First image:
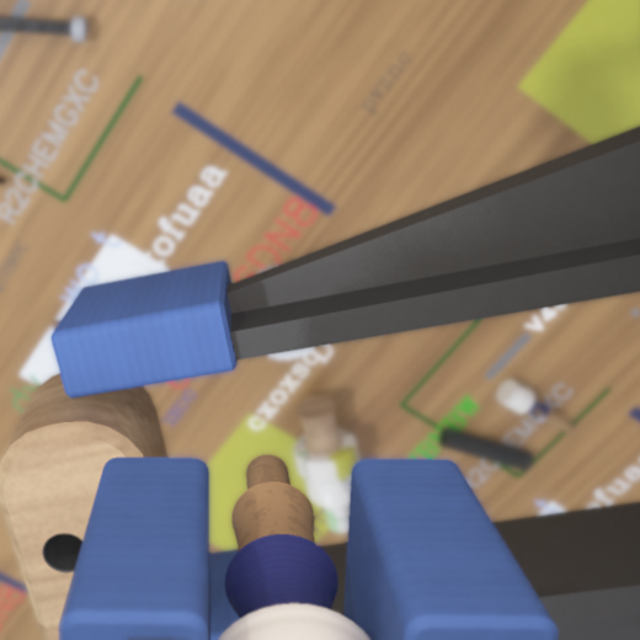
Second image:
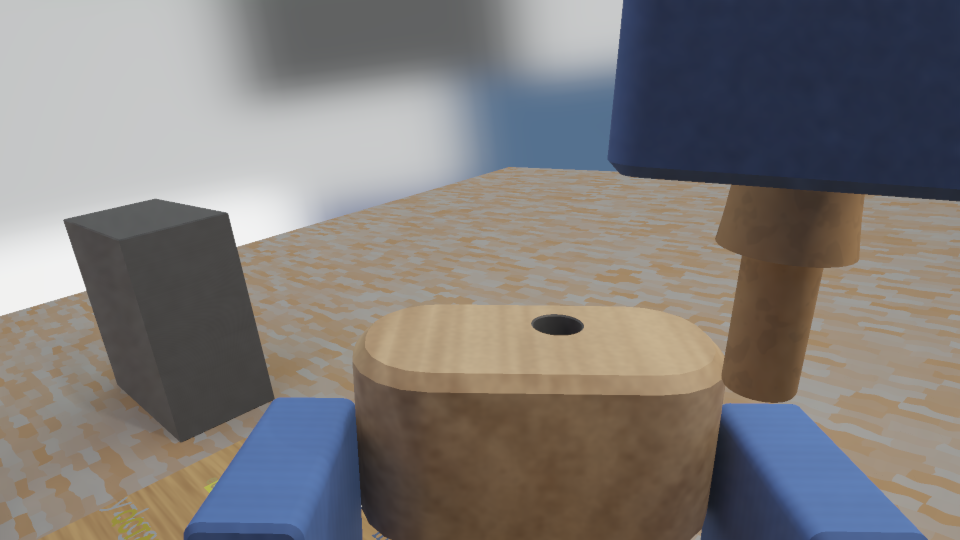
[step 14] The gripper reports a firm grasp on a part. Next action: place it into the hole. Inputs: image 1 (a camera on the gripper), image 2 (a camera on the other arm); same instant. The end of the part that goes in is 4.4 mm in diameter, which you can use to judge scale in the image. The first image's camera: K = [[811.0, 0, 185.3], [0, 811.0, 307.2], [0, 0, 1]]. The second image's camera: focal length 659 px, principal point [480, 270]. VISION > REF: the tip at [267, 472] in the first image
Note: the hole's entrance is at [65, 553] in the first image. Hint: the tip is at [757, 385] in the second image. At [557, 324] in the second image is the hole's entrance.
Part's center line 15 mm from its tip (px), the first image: [277, 556]
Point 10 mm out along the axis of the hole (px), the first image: [51, 609]
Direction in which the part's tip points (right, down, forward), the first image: [0.04, -0.28, 0.96]
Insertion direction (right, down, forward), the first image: [0.01, -0.31, 0.95]
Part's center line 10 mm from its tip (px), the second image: [787, 231]
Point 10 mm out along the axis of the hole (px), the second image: [562, 230]
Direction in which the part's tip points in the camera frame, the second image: [-0.04, 0.95, 0.31]
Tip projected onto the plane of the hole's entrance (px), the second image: [742, 481]
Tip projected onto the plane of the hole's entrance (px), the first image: [261, 440]
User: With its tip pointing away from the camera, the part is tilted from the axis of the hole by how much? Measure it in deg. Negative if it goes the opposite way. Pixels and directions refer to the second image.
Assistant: -1
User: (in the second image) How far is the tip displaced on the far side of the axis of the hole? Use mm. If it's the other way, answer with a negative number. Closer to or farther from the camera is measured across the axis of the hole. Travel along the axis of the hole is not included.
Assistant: -22.1
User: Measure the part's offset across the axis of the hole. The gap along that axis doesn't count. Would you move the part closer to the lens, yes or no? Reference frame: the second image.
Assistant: No
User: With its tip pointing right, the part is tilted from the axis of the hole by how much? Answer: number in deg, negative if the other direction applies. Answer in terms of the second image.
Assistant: -1
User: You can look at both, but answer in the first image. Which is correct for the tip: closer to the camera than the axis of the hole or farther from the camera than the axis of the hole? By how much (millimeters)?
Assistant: 16.5 mm closer
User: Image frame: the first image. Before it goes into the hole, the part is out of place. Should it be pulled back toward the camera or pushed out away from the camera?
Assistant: Pushed out
